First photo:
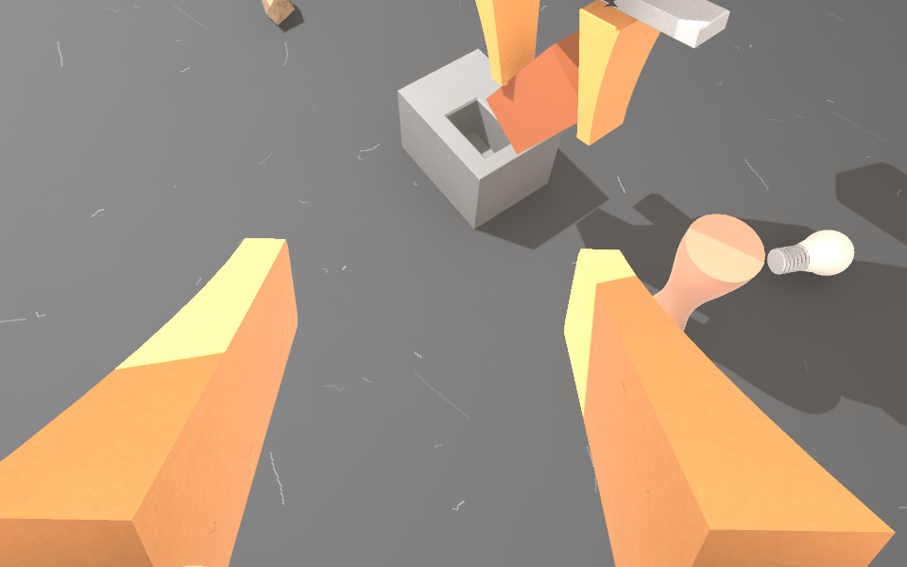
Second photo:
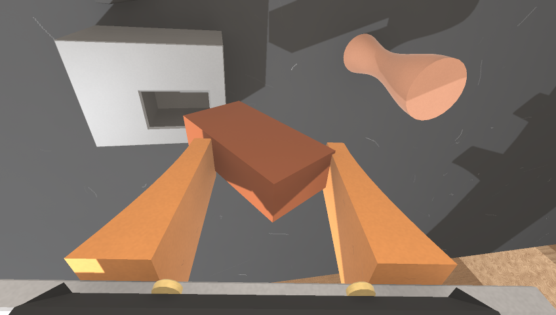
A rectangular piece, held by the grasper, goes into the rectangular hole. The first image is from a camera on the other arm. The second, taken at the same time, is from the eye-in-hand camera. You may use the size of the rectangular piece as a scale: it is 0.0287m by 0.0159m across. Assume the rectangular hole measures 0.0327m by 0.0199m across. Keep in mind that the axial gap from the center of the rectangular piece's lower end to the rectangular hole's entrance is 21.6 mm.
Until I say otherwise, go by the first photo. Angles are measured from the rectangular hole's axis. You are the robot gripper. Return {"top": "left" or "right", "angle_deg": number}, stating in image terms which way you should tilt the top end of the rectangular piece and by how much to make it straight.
{"top": "left", "angle_deg": 22.0}
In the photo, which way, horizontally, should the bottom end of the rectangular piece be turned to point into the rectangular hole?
Right
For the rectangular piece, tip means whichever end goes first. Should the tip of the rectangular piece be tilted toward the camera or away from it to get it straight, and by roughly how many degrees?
Toward the camera, 21.7°
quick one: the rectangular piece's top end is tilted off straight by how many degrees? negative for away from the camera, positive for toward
+21.7°
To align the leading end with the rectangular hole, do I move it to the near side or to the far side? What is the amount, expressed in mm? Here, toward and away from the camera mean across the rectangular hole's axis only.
far side, 12 mm
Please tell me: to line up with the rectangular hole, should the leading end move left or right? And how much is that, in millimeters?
left, 15 mm
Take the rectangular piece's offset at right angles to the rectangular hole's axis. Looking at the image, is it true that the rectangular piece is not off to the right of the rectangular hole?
No
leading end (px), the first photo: x=514, y=119
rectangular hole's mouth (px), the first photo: x=481, y=127
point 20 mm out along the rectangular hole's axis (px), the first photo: x=484, y=98
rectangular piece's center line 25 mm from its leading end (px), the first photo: x=540, y=102
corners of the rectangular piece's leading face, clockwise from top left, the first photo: x=485, y=99, x=512, y=84, x=542, y=138, x=517, y=154
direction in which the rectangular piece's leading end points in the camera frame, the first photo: [-0.35, 0.03, 0.94]
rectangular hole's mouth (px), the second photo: x=178, y=110
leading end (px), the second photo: x=214, y=123
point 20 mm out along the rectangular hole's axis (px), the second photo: x=173, y=127
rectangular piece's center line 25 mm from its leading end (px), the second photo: x=245, y=144
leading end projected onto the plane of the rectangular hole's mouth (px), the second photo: x=215, y=105
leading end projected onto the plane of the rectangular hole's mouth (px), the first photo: x=509, y=149
